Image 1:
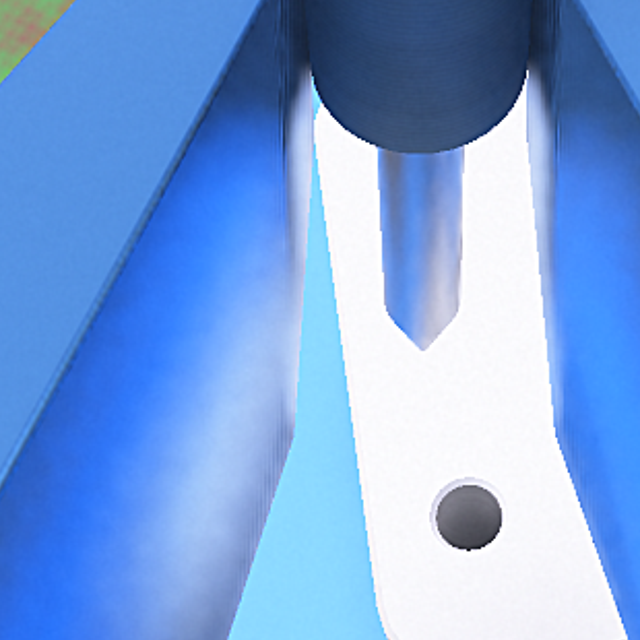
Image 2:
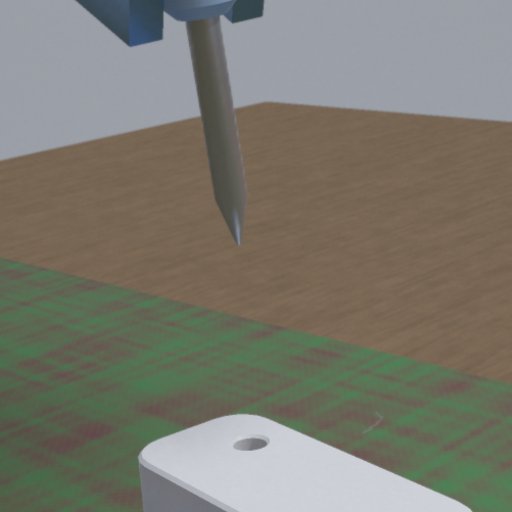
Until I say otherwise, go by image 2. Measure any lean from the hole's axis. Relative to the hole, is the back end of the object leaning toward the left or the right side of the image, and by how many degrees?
Toward the left side, 5 degrees

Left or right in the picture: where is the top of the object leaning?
Left

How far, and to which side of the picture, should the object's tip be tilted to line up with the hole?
5° to the left

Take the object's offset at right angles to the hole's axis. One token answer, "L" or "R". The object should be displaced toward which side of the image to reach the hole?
L

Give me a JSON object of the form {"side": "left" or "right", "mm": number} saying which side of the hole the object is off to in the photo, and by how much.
{"side": "right", "mm": 0.7}

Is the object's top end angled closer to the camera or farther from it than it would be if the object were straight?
It's angled closer to the camera.

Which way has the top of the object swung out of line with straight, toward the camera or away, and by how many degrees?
Toward the camera, 3°

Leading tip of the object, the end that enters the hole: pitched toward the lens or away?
Away
